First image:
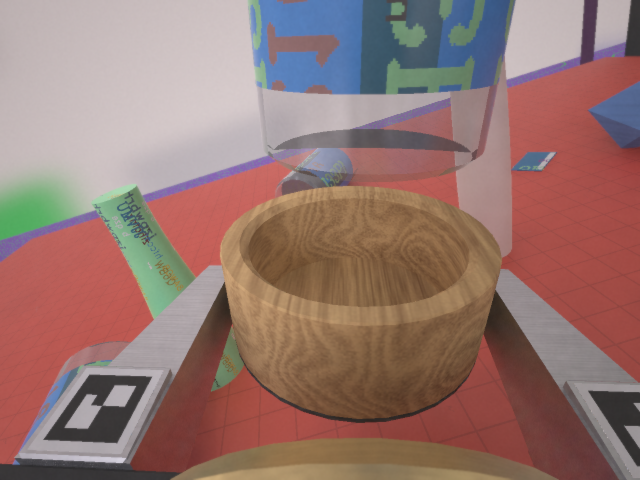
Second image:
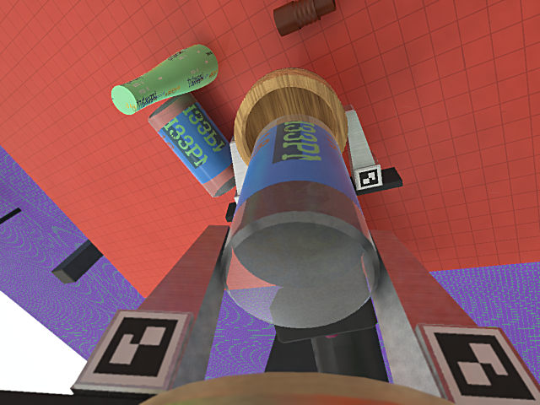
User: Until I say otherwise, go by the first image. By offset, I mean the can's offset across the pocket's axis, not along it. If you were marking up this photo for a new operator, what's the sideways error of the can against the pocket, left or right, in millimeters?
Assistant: Right, 2 mm
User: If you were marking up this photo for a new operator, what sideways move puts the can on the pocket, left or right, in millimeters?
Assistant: Left, 2 mm
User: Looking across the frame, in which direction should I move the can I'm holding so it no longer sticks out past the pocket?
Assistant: To the left.
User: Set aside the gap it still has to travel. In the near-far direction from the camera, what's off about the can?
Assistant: It's too near the camera.
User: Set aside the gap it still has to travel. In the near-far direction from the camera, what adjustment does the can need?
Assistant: Move it farther from the camera.
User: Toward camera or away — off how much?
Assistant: 4 mm toward the camera.
